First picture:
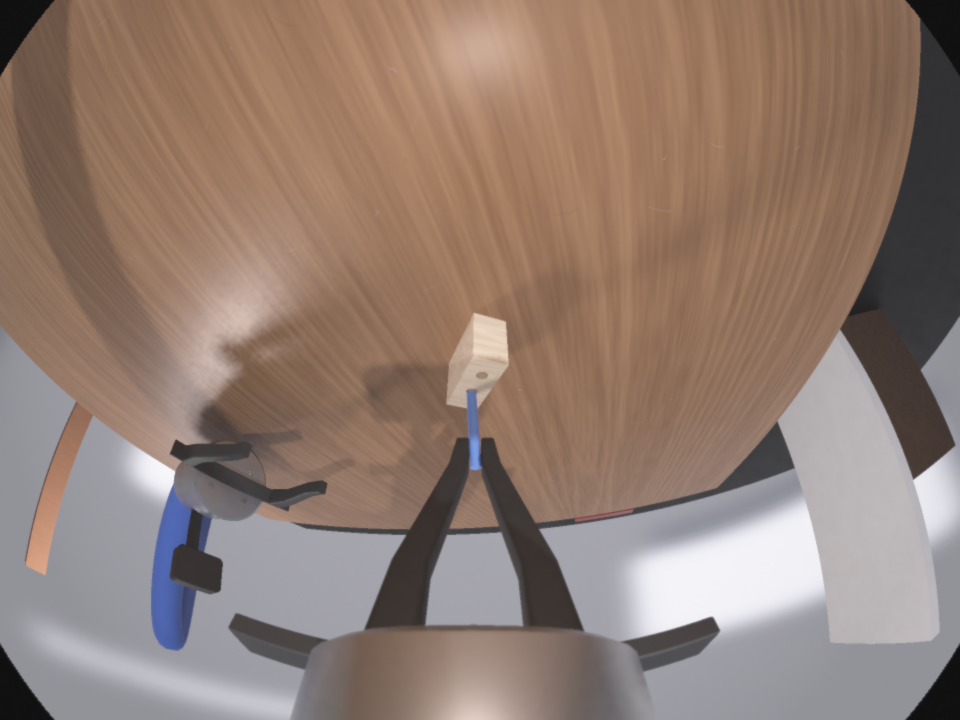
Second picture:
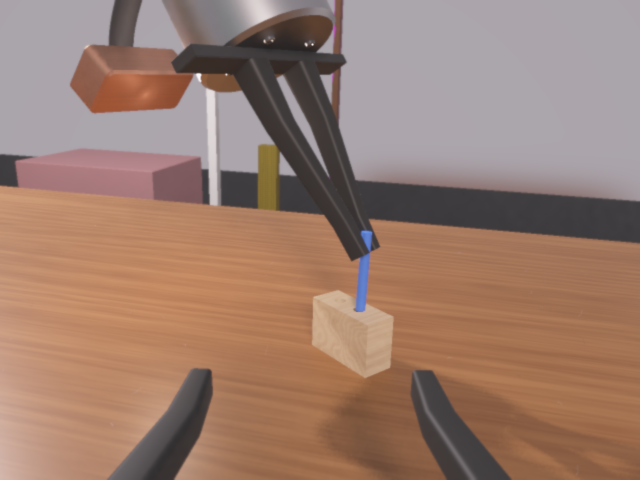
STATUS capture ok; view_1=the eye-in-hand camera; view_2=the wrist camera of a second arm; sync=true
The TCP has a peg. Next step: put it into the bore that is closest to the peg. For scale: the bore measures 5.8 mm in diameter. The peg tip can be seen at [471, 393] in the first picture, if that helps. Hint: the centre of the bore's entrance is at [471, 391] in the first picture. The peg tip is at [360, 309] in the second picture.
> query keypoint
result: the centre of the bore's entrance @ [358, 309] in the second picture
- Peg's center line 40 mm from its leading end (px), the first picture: [476, 467]
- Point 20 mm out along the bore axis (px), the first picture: [471, 426]
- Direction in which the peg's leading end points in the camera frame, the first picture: [-0.06, -0.77, 0.63]
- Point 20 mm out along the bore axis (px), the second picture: [360, 272]
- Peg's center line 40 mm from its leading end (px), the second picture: [366, 232]
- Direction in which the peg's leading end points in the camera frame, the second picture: [-0.06, 0.97, 0.24]
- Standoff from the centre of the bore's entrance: 0 mm
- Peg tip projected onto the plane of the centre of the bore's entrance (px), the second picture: [360, 310]
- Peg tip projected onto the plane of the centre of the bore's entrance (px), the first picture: [471, 392]

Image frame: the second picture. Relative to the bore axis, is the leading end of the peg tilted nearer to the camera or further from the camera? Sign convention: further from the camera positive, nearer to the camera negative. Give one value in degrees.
-3

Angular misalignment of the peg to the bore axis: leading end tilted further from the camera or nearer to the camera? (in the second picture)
Nearer

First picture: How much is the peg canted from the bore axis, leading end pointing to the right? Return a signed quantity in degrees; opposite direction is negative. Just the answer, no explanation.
-4

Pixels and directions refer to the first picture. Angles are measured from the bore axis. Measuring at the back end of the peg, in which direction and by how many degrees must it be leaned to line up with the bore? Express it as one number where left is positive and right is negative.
+4°
